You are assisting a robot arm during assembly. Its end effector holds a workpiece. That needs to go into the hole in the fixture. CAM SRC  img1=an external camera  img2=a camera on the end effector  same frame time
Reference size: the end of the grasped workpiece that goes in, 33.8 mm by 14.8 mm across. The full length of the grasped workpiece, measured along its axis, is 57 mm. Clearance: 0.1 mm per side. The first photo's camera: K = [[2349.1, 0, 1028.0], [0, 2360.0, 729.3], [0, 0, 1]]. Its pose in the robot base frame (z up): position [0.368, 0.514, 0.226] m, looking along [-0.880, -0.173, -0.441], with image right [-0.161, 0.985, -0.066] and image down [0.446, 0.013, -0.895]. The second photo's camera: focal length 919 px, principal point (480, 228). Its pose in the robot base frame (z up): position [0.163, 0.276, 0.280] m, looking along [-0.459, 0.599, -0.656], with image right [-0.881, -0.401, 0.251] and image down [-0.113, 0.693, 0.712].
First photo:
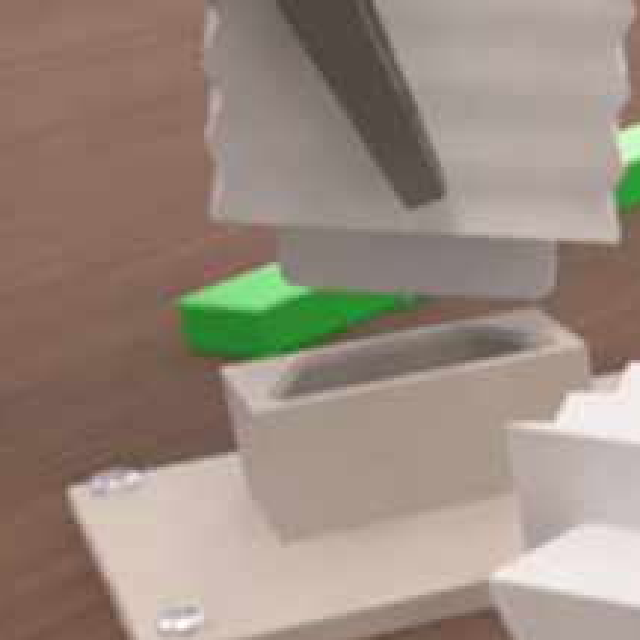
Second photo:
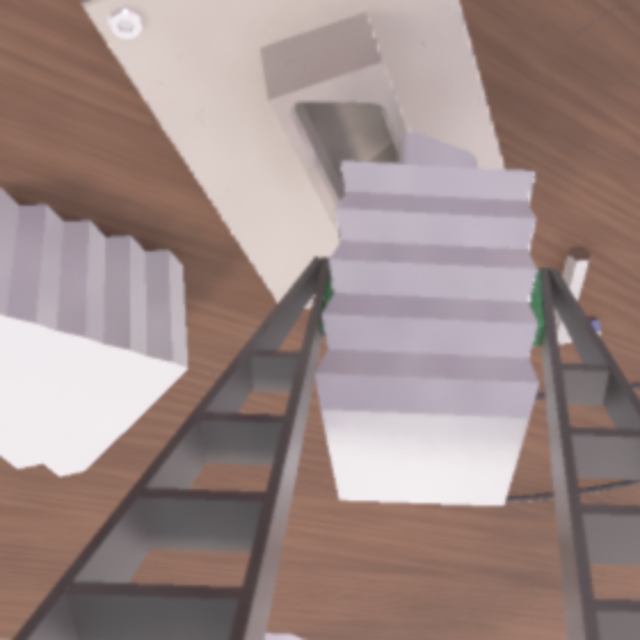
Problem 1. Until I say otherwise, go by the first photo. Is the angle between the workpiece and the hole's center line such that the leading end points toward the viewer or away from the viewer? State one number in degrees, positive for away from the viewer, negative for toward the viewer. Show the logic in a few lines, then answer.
If it were straight, the workpiece would be seen about 76° from end-on
It's seen about 61° from end-on
Its back end leans 76 - 61 = 15° toward the viewer, so its leading end points away from the viewer
=> 15
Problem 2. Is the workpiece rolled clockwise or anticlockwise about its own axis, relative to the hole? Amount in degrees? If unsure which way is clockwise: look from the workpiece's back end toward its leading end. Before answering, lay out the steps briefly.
Across its leading end, its midline runs from (289, 259) to (541, 272)
Matched to the hole, that would run from (293, 275) to (536, 256)
So it's rolled about 15° clockwise
=> Clockwise, 15°
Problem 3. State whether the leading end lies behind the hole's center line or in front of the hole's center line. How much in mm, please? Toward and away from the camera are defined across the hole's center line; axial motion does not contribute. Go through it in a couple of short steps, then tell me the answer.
The first photo: leading end at (417, 265), hole at (402, 356)
The second photo: leading end at (438, 183), hole at (358, 157)
Let g be the gap along the axis, d the offset away from the first photo's camera, and s the offset to the right in the first photo
s ≈ 3.8 mm
In the first photo it looks 11.1 mm out along the axis: 0.96 g + 0.27 d = 11.1
In the second photo it looks 14.1 mm across the axis (right is positive): 1.0 d - 0.07 s = 14.1
Solving: g = 7.5 mm, d = 14.4 mm
=> Behind, 14.4 mm
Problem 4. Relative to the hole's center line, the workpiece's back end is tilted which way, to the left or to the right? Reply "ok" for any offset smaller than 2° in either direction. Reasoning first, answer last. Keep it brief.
Leading end at (417, 265)
30 mm back along its center line: (419, 44)
If it were straight, that would be at (373, 25)
The difference has a component of 41.0 px to the right
At about 8.38 px/mm, that's 41.0 / 8.38 = 4.9 mm
Its back end leans asin(4.9 / 30) = 9° that way, so its leading end points to the left
=> Right
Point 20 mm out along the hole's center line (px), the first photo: (372, 196)
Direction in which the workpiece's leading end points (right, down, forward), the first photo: [-0.17, 0.77, 0.62]
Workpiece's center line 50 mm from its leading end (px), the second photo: (425, 422)
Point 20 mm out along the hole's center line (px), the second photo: (376, 229)
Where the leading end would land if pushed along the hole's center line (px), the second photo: (430, 158)
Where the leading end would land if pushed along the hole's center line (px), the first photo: (427, 322)
